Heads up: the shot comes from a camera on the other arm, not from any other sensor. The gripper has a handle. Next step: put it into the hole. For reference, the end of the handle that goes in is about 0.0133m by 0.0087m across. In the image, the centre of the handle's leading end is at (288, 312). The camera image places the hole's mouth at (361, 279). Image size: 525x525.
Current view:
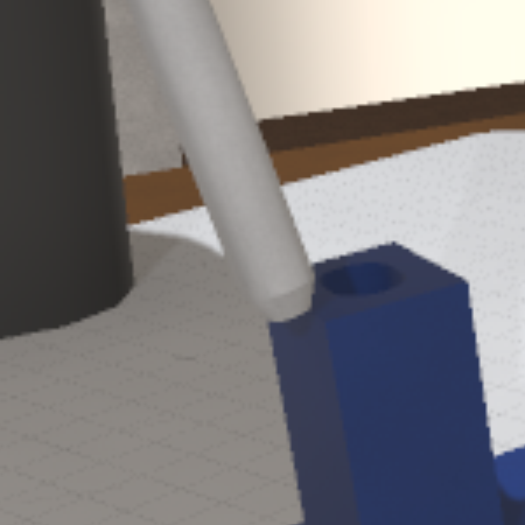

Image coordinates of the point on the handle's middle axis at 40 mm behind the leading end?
(176, 25)
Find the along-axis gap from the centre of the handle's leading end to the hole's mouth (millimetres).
1 mm
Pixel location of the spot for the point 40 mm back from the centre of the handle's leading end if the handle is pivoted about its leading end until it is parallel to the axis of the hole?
(235, 15)
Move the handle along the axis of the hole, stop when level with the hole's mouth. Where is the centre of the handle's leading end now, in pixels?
(289, 318)
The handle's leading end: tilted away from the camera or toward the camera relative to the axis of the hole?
toward
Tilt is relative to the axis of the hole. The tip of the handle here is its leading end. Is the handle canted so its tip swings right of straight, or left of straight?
Right
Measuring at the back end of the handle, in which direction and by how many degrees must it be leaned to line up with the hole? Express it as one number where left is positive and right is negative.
-10°
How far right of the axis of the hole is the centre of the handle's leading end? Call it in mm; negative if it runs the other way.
-10
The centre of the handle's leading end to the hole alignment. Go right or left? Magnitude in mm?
right, 10 mm
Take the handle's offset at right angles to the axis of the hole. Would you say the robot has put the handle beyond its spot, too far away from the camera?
No
